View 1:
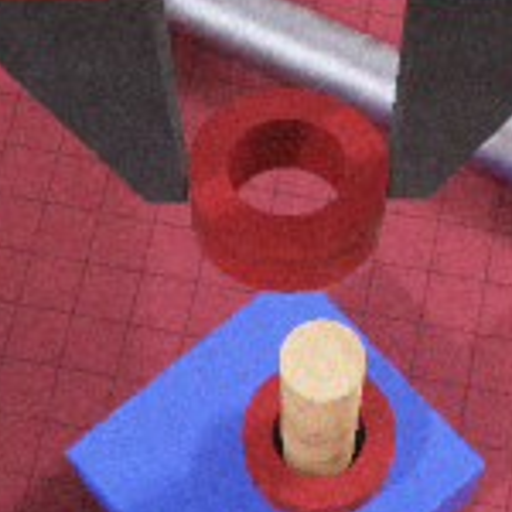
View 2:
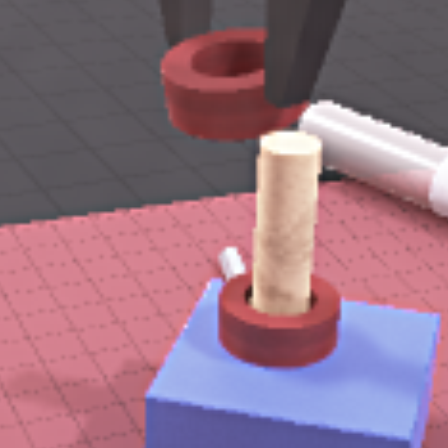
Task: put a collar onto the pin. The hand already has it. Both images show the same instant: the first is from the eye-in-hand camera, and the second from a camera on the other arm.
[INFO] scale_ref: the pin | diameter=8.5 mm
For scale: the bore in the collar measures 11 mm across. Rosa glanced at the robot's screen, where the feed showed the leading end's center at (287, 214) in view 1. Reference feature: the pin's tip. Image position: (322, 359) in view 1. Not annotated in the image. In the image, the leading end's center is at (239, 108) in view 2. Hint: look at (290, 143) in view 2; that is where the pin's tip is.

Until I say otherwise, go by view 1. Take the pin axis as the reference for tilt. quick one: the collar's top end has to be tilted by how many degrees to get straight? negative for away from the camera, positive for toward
+11°

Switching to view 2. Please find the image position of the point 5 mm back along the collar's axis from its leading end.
(234, 73)

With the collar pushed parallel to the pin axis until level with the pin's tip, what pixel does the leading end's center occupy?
(236, 167)

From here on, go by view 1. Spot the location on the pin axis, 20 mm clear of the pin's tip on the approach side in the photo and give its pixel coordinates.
(326, 277)

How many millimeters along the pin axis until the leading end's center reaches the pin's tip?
8 mm

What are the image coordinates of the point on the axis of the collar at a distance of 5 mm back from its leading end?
(287, 180)

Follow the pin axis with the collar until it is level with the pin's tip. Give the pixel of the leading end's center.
(287, 252)

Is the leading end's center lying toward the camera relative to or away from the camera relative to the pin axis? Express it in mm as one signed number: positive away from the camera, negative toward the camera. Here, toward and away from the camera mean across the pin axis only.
12

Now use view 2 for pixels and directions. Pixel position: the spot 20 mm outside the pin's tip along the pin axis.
(300, 3)

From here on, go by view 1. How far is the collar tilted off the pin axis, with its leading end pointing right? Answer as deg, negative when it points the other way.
-1

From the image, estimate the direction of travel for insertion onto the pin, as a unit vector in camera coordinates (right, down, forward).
[0.00, 0.27, 0.96]

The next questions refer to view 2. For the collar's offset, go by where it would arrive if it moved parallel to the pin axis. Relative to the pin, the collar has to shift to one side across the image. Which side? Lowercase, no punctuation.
right
